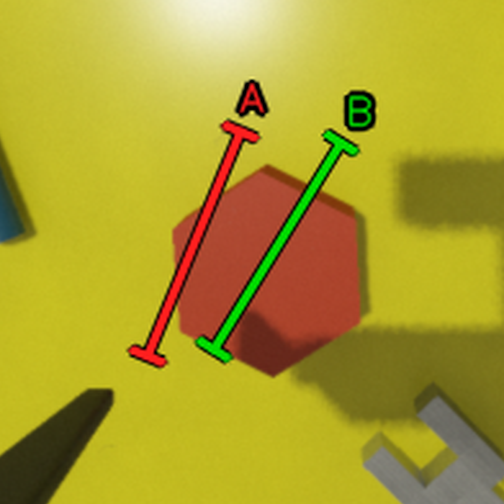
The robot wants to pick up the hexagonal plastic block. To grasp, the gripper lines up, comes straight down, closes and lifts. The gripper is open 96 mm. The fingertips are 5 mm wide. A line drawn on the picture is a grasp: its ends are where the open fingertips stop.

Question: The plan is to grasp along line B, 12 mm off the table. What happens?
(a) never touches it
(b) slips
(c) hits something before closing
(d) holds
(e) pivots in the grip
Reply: d
